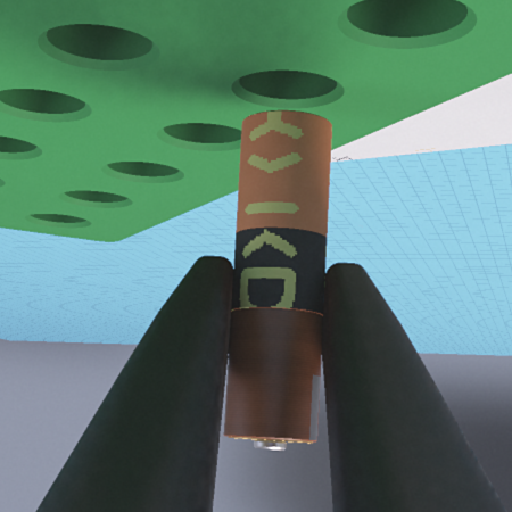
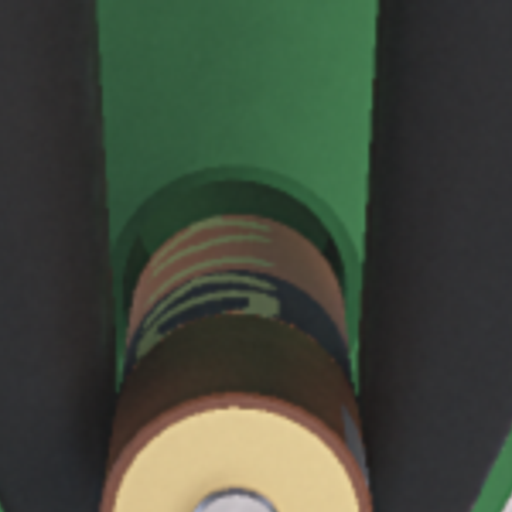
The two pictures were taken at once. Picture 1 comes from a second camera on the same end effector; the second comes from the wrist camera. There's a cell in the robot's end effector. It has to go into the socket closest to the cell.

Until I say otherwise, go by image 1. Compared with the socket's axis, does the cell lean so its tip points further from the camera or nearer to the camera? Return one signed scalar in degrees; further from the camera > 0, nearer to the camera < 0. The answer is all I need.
0
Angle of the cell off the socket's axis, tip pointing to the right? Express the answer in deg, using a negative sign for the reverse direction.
0
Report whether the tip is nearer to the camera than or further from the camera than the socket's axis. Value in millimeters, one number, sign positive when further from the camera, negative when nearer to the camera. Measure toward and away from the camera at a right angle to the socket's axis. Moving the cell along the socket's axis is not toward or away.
0
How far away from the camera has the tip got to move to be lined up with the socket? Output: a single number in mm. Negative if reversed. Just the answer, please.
0
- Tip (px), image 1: (287, 123)
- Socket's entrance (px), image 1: (287, 90)
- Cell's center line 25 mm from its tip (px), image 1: (278, 278)
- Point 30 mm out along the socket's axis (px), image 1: (277, 276)
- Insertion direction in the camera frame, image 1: [0.06, -0.99, 0.12]
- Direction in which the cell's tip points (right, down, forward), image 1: [0.06, -0.99, 0.12]
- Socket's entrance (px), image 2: (234, 297)
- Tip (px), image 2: (237, 321)
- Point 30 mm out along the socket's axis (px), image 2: (234, 406)
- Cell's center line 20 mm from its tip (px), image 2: (237, 392)
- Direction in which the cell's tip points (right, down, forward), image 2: [0.00, -0.40, 0.92]
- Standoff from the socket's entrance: 5 mm
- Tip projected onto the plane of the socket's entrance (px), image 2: (237, 304)
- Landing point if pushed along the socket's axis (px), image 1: (288, 91)
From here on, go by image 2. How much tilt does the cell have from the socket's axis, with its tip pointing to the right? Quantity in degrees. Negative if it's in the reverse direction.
0
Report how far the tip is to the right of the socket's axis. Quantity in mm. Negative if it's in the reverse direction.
0
